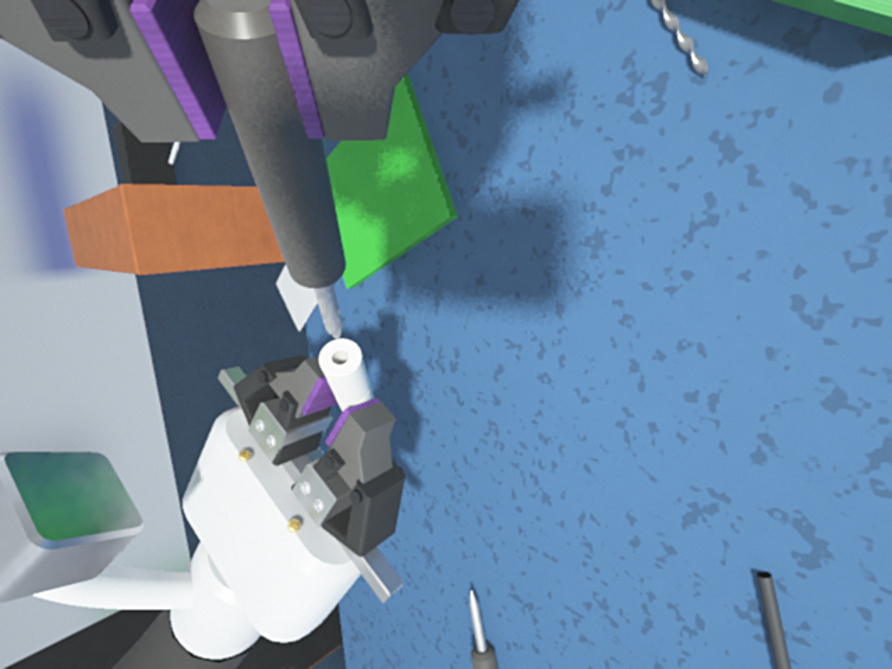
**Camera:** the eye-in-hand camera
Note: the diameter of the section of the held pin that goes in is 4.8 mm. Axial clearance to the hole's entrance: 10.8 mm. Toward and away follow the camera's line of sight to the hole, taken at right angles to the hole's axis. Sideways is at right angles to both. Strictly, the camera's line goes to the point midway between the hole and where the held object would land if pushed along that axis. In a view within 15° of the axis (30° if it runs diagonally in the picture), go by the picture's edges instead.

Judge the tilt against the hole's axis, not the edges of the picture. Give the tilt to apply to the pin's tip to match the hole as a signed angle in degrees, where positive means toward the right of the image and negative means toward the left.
+2°

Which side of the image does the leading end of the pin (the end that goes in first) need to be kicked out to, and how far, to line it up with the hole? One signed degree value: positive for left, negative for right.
-2°

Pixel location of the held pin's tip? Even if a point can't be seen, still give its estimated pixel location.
(337,338)

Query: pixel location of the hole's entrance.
(340,356)

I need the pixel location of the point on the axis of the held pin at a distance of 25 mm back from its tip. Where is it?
(323,288)

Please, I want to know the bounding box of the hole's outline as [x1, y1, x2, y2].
[331, 349, 348, 364]

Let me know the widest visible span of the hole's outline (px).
18

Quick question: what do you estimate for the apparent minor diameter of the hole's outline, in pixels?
15

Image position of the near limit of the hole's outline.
(342,363)

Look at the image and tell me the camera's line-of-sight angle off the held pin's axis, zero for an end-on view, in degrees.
30

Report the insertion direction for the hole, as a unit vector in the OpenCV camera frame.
[-0.03, 0.48, 0.87]

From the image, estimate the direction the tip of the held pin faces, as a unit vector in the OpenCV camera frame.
[-0.06, 0.50, 0.87]

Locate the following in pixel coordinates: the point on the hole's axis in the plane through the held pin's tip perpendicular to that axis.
(333,340)

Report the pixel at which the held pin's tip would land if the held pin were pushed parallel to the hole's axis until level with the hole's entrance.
(344,355)
